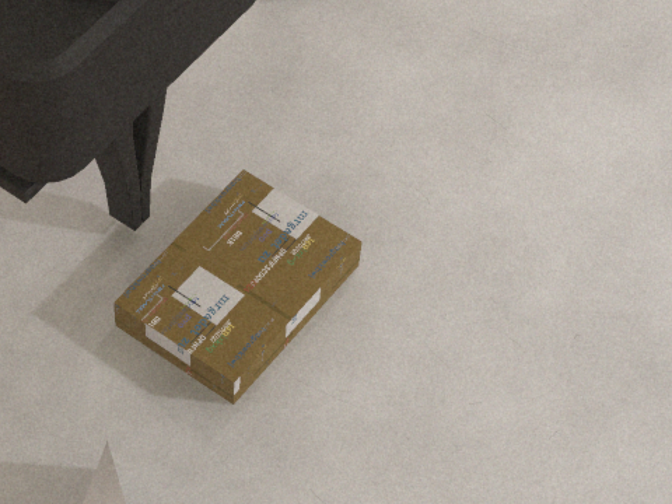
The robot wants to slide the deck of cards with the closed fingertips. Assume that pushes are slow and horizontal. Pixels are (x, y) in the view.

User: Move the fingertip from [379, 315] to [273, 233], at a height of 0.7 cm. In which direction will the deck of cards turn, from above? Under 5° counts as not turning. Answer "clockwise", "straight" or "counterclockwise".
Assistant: counterclockwise
